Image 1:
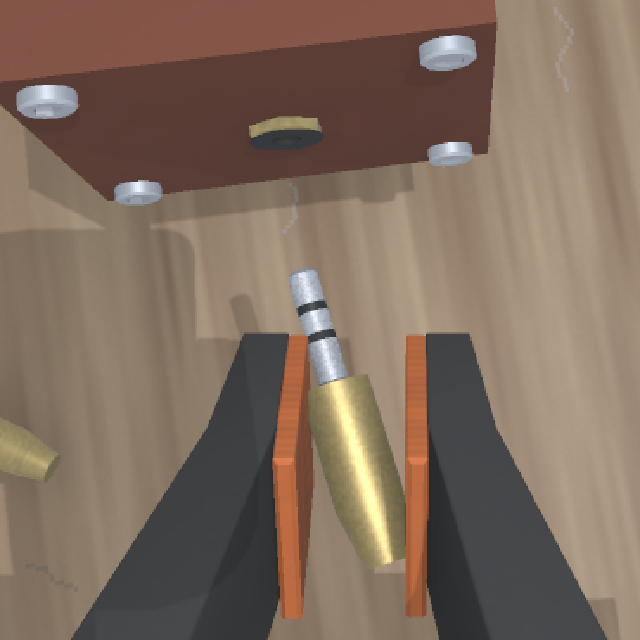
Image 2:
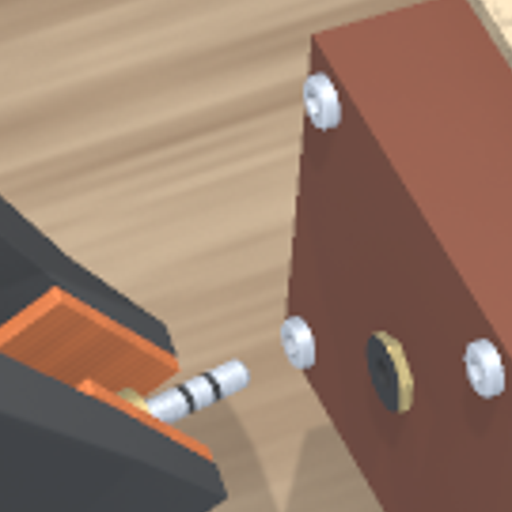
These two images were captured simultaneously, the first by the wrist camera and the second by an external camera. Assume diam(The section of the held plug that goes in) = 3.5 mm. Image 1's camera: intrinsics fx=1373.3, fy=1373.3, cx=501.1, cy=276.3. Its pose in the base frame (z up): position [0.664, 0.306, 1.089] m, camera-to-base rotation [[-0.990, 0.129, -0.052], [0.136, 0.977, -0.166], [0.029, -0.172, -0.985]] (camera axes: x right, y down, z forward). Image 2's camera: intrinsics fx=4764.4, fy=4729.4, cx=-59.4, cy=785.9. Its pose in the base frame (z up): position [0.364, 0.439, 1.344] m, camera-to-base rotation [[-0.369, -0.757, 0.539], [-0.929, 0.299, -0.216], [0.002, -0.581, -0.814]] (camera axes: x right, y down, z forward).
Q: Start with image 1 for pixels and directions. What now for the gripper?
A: Tilt the held plug's rear end 10° left, pivoting on its tip. Move the held plug 9.3 mm away from the camera. Then guide it straight in.
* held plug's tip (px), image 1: [300, 271]
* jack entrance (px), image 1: [286, 139]
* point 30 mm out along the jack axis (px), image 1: [314, 376]
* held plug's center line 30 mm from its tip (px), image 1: [375, 520]
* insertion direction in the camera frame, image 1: [-0.14, -0.98, 0.17]
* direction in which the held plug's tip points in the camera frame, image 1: [-0.30, -0.94, 0.15]
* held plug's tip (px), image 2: [243, 371]
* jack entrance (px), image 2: [383, 374]
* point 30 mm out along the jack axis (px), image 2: [146, 446]
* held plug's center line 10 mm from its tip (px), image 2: [170, 406]
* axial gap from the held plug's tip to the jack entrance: 18.6 mm
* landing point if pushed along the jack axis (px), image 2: [392, 326]
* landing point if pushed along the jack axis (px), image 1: [283, 118]
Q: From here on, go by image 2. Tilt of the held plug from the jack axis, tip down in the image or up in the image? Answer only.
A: up
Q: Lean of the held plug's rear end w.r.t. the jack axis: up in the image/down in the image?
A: down
